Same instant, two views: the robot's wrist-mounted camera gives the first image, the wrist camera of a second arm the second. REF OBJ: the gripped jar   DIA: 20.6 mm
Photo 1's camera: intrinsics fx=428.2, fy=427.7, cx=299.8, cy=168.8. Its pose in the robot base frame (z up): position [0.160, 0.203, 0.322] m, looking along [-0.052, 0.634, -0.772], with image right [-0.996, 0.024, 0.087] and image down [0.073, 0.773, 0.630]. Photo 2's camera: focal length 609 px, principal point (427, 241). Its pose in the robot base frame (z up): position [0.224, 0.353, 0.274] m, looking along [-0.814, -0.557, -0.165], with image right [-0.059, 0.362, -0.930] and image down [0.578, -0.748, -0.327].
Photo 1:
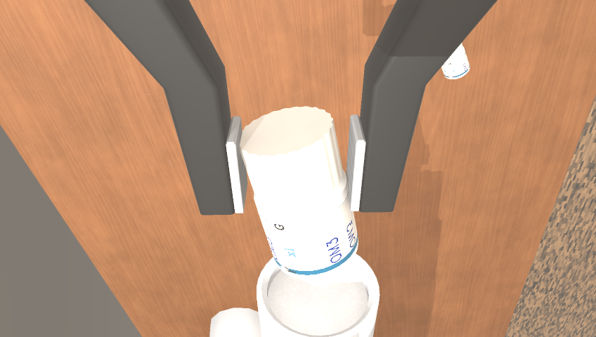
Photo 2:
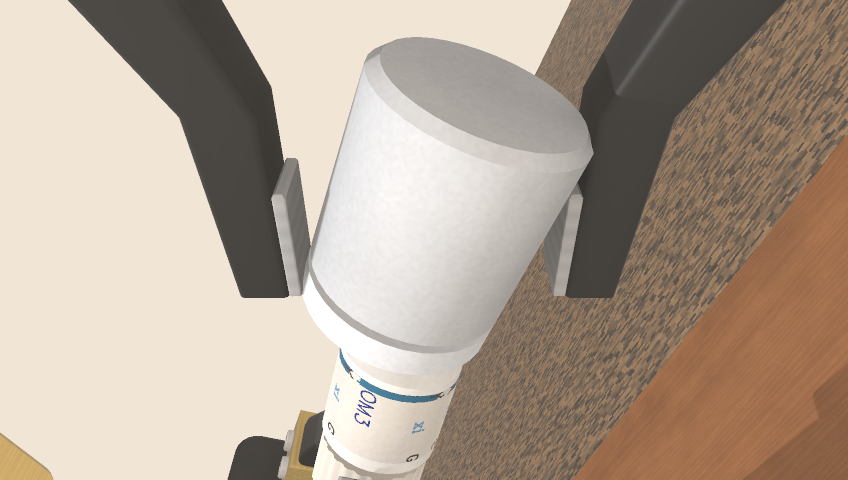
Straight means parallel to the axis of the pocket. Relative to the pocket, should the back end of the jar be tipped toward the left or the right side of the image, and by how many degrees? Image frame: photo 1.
Toward the right side, 12 degrees

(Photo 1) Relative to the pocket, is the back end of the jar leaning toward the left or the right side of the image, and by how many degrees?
Toward the left side, 12 degrees

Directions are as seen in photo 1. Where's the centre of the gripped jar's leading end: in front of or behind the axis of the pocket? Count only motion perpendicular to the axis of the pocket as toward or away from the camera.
behind

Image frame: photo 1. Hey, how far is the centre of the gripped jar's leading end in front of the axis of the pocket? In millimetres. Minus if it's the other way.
-4.1

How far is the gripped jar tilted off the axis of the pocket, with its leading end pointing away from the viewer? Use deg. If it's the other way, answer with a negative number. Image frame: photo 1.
-3

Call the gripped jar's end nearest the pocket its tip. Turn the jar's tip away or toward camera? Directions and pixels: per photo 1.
away
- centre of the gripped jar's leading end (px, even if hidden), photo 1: (317, 251)
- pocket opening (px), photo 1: (317, 286)
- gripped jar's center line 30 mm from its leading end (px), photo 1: (289, 146)
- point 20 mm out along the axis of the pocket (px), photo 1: (319, 227)
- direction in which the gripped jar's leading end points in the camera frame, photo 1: [0.21, 0.82, 0.54]
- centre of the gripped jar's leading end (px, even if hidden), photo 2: (406, 337)
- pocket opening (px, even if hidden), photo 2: (396, 298)
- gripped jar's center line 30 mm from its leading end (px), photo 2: (368, 467)
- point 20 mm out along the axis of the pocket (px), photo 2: (363, 377)
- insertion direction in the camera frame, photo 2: [0.33, -0.75, -0.58]
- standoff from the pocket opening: 7.8 mm
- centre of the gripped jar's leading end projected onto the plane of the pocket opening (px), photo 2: (421, 305)
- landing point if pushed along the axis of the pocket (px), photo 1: (316, 272)

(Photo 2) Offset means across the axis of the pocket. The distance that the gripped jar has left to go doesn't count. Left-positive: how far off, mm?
-4.0 mm

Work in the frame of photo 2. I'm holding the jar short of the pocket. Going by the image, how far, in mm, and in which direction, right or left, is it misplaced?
4.0 mm, right
